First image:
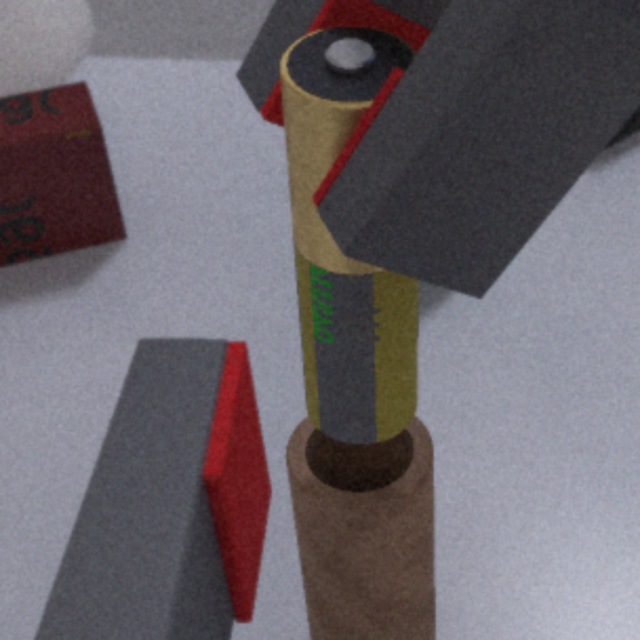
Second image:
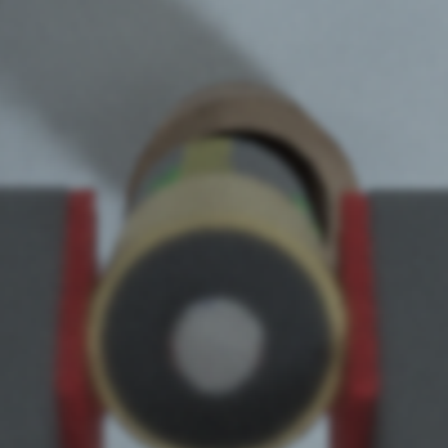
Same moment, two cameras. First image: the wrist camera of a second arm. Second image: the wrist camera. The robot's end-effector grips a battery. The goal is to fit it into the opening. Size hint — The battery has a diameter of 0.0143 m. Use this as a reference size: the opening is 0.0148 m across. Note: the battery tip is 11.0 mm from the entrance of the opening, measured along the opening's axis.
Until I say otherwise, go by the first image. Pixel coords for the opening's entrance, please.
[359, 450]
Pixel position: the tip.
[362, 404]
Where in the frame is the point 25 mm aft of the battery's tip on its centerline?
[357, 254]
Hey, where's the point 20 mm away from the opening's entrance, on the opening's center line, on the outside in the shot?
[352, 344]
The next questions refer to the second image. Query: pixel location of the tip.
[219, 229]
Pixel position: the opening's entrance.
[243, 215]
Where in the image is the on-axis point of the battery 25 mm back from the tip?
[218, 276]
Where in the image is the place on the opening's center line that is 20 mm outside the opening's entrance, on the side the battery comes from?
[246, 240]
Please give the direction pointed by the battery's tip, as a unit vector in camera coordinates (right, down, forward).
[0.03, -0.23, 0.97]
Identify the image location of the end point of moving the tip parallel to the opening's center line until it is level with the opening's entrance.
[219, 216]
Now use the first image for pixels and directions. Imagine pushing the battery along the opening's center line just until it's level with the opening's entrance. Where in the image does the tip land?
[365, 460]
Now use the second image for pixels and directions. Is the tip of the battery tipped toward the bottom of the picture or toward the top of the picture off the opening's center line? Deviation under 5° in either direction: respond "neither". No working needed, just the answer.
neither
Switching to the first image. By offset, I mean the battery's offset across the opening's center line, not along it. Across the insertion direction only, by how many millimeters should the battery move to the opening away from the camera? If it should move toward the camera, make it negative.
+1.9 mm
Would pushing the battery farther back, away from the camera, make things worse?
No
